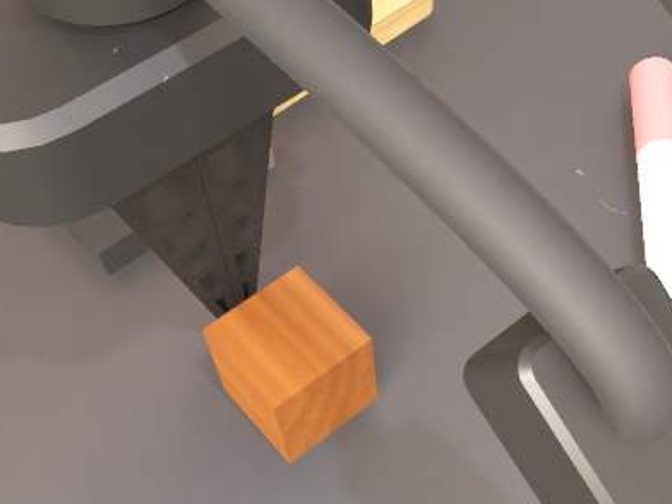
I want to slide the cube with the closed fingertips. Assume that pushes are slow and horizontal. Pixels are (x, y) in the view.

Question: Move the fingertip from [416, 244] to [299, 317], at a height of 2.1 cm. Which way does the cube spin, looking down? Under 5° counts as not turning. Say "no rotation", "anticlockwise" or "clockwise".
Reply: anticlockwise
